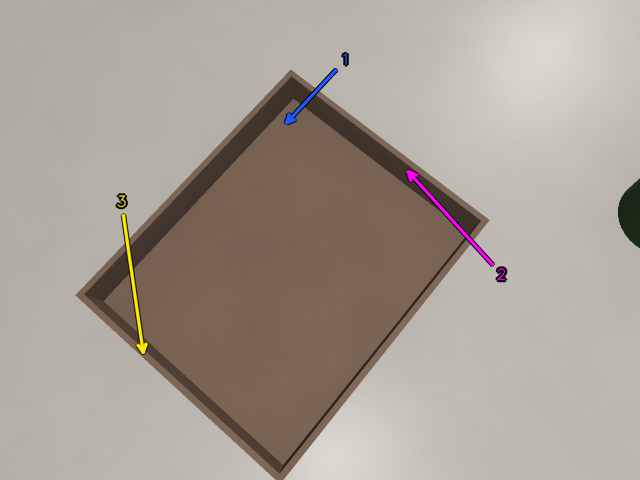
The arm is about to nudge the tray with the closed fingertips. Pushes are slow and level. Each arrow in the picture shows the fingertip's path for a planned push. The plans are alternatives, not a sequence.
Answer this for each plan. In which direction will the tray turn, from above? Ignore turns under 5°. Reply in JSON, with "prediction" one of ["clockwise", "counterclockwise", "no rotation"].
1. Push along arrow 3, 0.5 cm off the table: {"prediction": "counterclockwise"}
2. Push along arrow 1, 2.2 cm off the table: {"prediction": "counterclockwise"}
